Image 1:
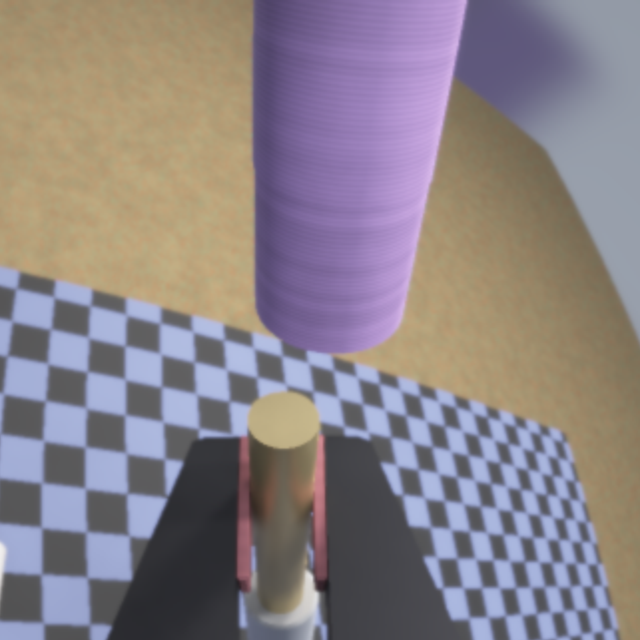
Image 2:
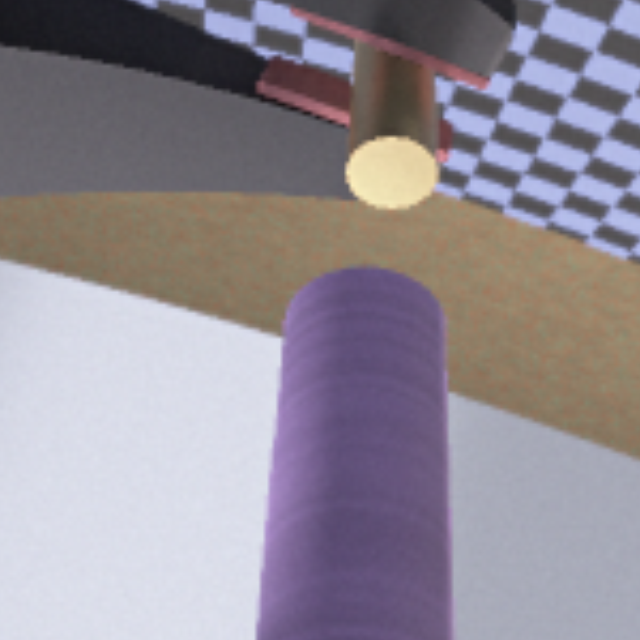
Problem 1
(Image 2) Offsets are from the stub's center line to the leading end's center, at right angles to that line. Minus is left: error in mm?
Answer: -2.0 mm
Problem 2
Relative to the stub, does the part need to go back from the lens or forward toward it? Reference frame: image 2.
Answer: Forward toward the lens, 3.4 mm.
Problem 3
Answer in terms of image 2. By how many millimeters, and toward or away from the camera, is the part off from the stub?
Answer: 3.4 mm away from the camera.
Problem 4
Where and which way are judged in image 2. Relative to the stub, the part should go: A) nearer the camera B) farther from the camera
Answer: A
